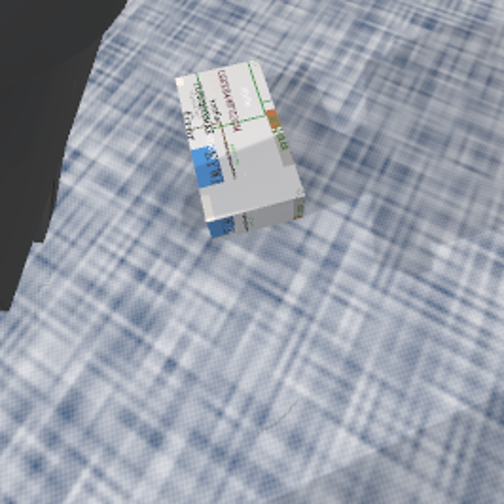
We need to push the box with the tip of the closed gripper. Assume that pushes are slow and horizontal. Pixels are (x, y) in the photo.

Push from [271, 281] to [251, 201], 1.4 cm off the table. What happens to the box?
It slides along with almost no turn.

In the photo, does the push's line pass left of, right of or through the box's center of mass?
Through it

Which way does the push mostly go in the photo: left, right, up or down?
up
